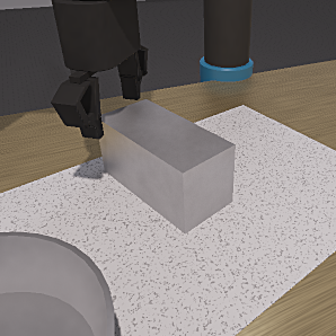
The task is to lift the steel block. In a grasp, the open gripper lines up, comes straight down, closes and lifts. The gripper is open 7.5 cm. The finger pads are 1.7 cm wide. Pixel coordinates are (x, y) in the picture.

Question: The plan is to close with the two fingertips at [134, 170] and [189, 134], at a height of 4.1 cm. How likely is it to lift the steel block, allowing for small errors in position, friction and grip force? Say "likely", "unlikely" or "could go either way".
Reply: could go either way
